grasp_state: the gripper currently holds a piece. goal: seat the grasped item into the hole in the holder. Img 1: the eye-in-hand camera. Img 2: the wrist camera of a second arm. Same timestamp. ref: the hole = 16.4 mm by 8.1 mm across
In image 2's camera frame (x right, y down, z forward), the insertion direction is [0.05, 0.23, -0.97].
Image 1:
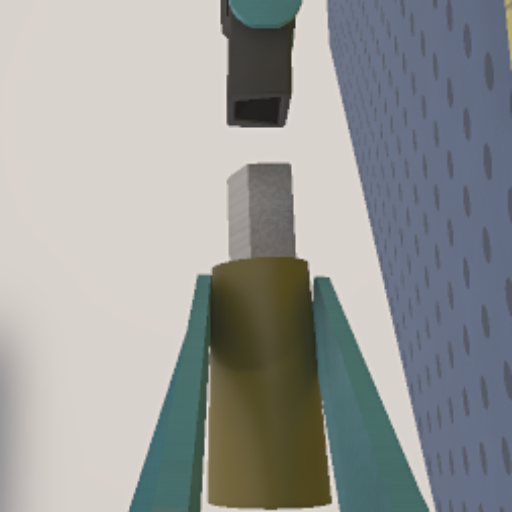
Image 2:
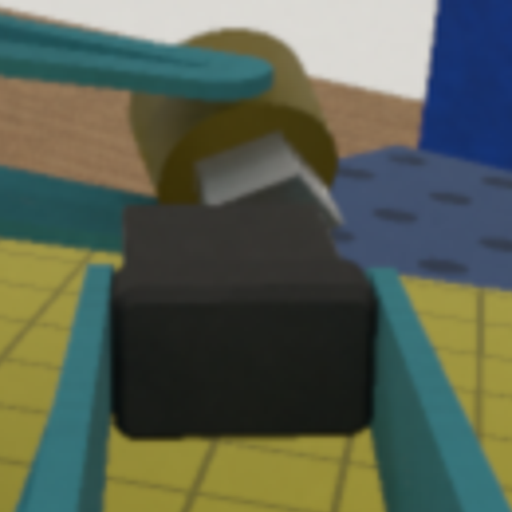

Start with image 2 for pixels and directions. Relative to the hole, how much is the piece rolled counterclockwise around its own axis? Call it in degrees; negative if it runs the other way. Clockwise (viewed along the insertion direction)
-20.8

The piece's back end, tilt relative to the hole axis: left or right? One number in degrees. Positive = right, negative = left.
-1.2

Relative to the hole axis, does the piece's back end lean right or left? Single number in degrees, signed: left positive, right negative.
1.2

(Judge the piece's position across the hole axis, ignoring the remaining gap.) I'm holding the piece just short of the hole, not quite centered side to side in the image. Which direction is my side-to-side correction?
Leftward.

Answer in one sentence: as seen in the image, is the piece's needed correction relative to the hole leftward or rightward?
Its needed correction is leftward.

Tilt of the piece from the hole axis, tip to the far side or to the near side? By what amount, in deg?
near side, 2.3°

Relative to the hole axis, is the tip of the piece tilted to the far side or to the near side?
near side
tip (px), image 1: (255, 171)
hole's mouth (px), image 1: (257, 111)
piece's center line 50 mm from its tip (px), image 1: (266, 454)
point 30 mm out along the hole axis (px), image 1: (256, 273)
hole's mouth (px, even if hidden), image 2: (220, 256)
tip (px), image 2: (266, 220)
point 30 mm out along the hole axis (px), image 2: (199, 166)
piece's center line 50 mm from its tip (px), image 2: (222, 112)
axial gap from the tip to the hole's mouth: 10.1 mm
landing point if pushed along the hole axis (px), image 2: (276, 253)
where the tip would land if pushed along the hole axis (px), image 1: (255, 121)

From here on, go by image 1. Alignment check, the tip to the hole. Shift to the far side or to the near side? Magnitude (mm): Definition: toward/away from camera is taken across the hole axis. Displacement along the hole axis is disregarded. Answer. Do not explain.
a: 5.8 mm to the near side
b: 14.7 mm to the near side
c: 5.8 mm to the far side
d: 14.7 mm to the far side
a

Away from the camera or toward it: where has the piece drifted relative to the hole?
Away from it

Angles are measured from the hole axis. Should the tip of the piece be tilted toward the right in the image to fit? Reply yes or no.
yes

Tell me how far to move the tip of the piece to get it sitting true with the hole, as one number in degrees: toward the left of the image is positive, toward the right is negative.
-2.5°
